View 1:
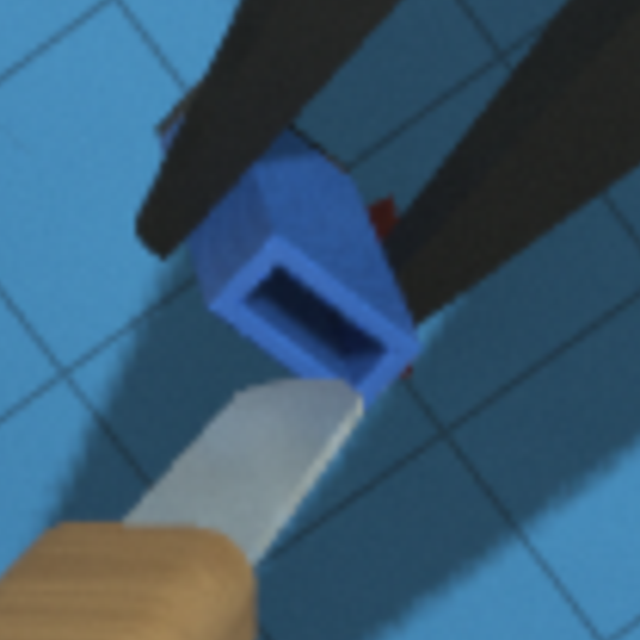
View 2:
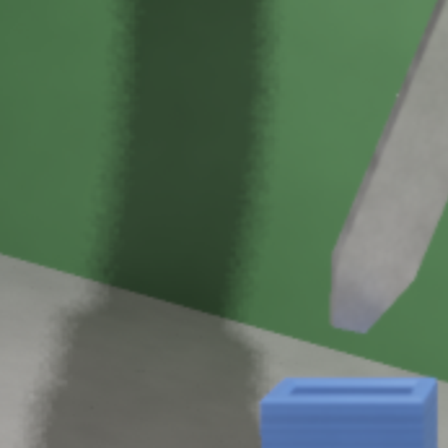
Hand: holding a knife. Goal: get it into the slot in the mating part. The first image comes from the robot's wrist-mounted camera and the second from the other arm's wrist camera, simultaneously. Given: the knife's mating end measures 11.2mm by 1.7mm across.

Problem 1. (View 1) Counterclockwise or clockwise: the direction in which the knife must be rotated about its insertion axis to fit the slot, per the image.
clockwise
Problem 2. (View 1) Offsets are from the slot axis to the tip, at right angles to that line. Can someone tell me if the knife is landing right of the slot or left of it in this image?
It's landing left of it.
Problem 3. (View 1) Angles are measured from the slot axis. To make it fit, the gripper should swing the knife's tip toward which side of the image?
Left
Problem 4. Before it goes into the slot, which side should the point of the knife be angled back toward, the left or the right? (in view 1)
It should be angled back toward the left.
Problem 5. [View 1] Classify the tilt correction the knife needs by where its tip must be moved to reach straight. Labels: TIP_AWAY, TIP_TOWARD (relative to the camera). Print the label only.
TIP_TOWARD
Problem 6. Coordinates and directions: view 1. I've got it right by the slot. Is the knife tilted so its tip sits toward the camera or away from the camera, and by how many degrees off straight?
Tip away from the camera, 19.0°
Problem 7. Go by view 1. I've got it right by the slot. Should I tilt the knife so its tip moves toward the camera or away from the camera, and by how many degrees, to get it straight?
Tip toward the camera, 19.0°
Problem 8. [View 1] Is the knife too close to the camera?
No.
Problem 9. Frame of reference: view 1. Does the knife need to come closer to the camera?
Yes.
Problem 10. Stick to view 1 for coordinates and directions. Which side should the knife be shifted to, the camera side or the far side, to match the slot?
The camera side, 2 mm.
